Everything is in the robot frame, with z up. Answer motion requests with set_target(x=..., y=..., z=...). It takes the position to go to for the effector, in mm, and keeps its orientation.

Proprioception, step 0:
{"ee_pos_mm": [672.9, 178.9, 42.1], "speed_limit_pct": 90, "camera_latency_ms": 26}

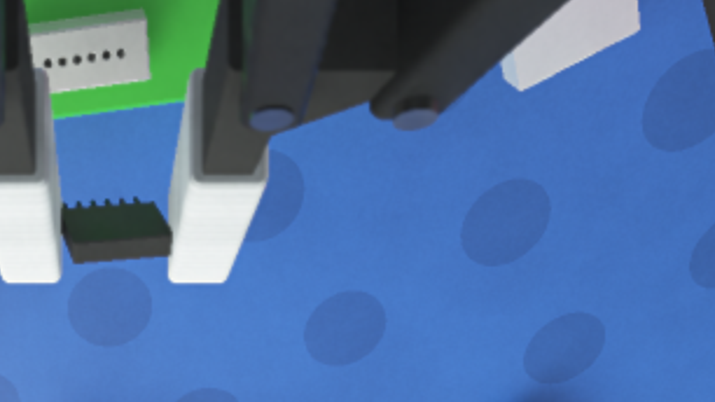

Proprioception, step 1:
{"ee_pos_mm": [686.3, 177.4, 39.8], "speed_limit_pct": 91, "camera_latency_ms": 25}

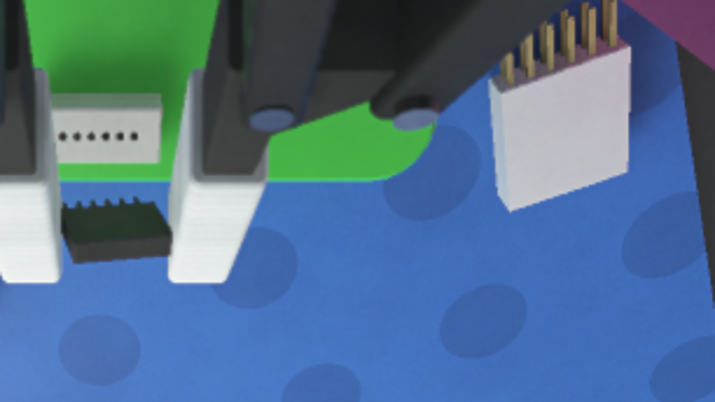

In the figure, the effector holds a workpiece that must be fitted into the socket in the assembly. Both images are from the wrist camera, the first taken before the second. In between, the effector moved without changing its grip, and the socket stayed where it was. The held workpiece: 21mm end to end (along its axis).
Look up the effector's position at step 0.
[672.9, 178.9, 42.1]
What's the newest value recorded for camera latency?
25 ms
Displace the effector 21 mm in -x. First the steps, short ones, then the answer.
Now at [686.3, 177.4, 39.8]
Move by [-21.0, 0.0, 0.0]
x: 686.3 - 21.0 = 665.3
y: 177.4 + 0.0 = 177.4
z: 39.8 + 0.0 = 39.8
=> set_target(x=665.3, y=177.4, z=39.8)
